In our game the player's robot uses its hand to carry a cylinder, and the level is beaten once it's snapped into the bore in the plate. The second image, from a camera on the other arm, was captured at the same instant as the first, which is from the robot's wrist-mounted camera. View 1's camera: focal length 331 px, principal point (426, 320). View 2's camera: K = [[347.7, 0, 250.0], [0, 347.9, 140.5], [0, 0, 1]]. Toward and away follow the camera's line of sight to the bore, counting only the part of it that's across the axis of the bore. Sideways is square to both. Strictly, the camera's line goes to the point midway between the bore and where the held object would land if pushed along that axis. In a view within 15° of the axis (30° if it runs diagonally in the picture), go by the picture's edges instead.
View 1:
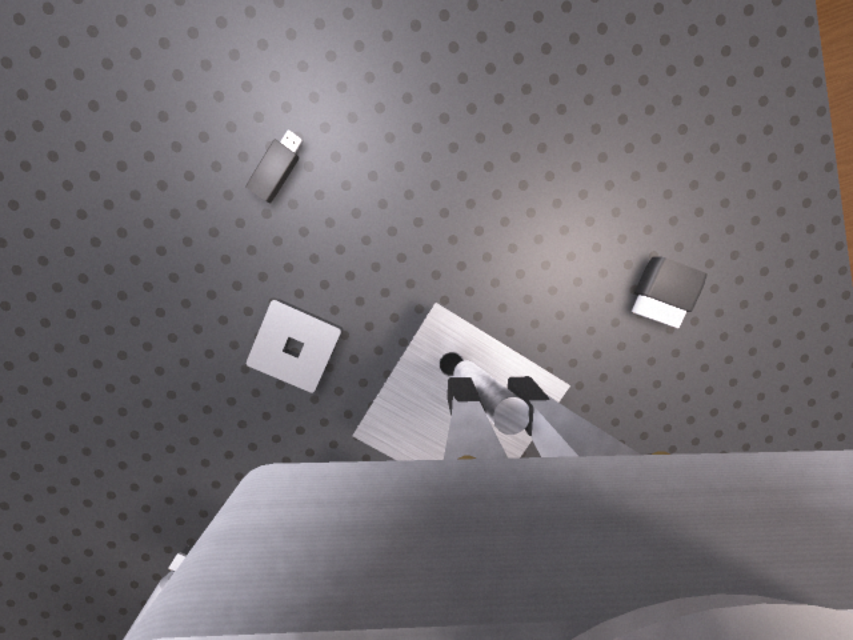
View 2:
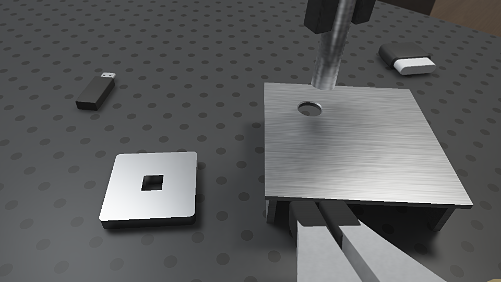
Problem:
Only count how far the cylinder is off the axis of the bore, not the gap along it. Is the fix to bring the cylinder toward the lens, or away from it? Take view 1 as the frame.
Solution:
Toward the lens, 2.1 mm.
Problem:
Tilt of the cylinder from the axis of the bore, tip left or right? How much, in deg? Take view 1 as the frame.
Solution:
left, 7 deg
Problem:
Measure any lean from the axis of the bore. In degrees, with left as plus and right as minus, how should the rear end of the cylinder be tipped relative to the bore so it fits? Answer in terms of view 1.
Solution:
+7°
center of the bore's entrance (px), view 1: (451, 364)
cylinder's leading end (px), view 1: (466, 373)
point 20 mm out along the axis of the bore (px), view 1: (457, 379)
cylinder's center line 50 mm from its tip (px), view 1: (511, 415)
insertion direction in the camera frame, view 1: [-0.04, -0.15, 0.99]
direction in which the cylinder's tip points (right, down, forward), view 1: [-0.14, -0.08, 0.99]
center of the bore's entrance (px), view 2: (310, 108)
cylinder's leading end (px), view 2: (322, 84)
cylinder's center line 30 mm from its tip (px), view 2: (338, 18)
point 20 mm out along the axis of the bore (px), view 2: (317, 71)
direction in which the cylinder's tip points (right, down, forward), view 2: [-0.09, 0.81, 0.58]
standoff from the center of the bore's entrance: 11.9 mm
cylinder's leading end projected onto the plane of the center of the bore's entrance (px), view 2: (318, 105)
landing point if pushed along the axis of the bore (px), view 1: (462, 365)
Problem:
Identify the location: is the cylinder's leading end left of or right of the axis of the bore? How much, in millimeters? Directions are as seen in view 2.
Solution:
right, 3.6 mm
